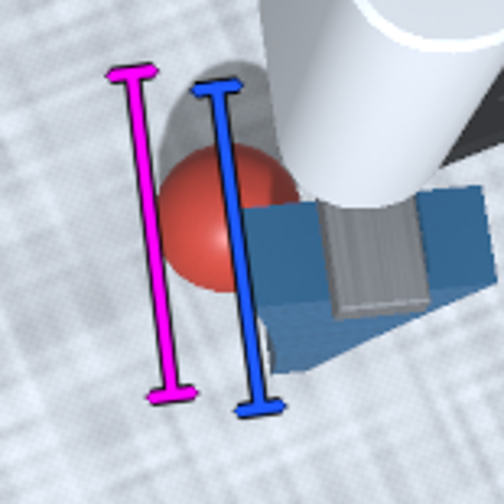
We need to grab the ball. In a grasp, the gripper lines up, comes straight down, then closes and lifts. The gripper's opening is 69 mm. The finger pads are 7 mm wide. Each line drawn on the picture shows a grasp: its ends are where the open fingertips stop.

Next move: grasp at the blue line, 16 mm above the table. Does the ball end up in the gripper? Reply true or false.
true
